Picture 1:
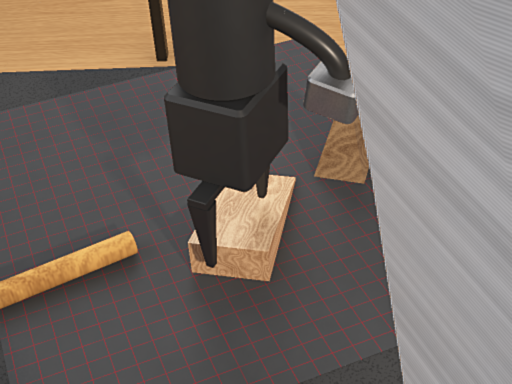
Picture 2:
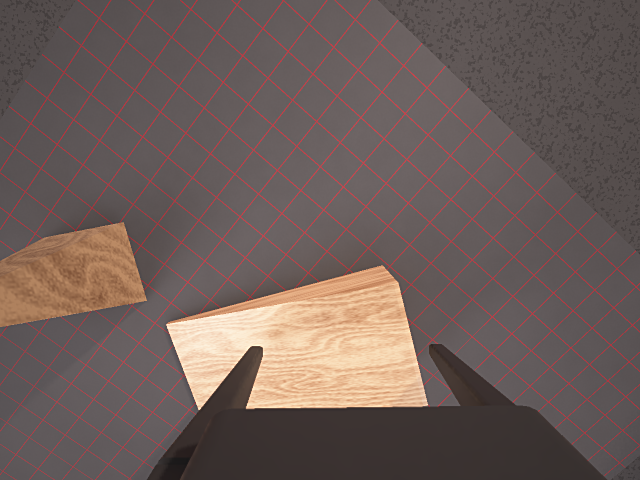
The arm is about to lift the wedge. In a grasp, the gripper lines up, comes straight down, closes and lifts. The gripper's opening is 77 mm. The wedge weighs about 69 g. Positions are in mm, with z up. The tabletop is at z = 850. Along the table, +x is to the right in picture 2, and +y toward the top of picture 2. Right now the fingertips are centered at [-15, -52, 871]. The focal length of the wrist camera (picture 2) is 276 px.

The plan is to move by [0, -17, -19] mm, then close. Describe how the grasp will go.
A finger hits the wedge on the way in.

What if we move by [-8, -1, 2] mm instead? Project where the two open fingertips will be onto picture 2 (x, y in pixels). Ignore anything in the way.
[244, 355] and [412, 352]

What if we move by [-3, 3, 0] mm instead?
[256, 344] and [422, 342]

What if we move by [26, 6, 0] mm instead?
[318, 340] and [486, 338]

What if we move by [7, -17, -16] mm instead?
[283, 364] and [429, 362]

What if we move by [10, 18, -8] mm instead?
[285, 307] and [445, 305]
